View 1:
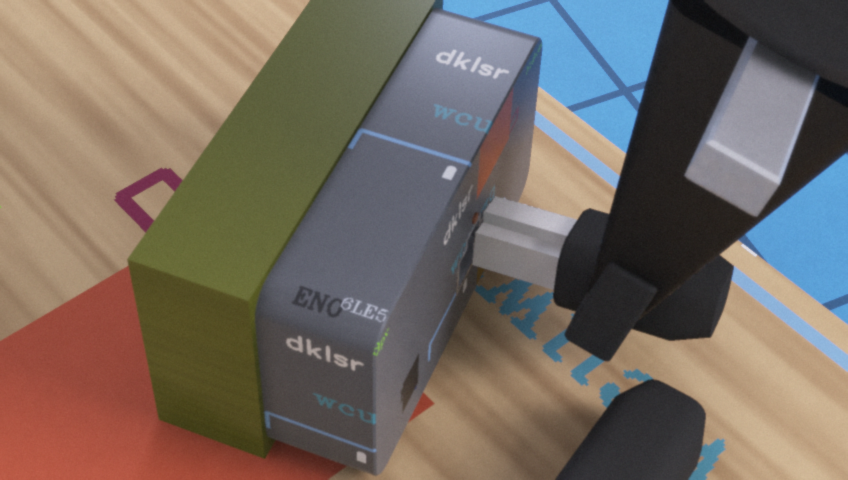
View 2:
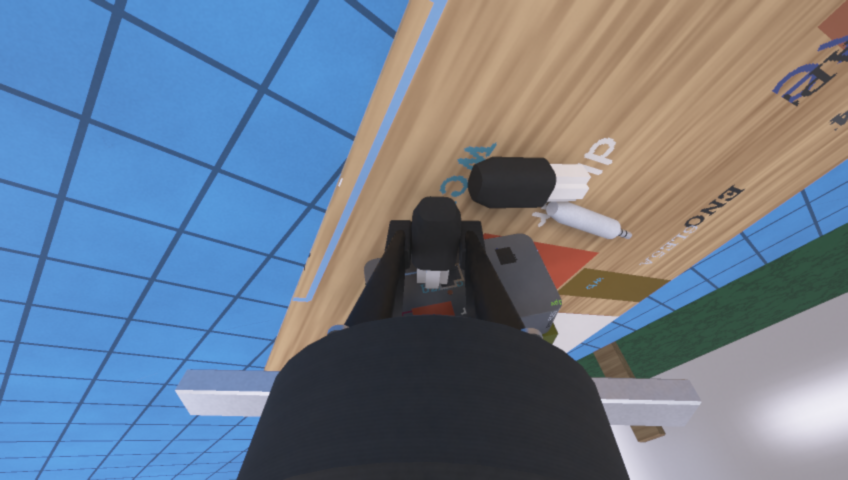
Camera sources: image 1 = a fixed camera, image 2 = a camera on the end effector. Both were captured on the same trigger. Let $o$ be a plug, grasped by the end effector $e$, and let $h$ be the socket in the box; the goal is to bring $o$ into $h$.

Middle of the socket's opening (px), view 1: [471, 251]
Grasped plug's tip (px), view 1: [485, 230]
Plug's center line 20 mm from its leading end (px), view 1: [598, 264]
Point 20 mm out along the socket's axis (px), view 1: [586, 288]
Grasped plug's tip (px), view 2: [432, 276]
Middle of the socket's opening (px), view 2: [444, 274]
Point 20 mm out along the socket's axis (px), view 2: [446, 243]
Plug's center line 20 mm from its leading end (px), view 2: [434, 247]
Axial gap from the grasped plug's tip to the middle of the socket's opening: 0.6 mm
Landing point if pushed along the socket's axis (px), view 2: [432, 277]
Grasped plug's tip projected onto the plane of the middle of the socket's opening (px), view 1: [482, 229]
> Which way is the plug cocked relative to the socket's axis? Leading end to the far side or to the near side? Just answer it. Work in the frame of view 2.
Far side
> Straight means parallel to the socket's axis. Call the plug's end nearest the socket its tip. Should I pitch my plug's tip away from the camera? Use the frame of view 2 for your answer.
No.
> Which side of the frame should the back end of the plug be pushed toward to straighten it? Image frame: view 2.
Left
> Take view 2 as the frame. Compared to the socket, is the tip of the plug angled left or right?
Left.
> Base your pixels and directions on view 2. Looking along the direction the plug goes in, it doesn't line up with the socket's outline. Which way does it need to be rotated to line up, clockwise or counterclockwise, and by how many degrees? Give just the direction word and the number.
counterclockwise 13
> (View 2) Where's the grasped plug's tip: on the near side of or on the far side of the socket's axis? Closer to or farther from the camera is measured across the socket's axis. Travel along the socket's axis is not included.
Near side
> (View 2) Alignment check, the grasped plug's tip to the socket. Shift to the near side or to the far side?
Far side
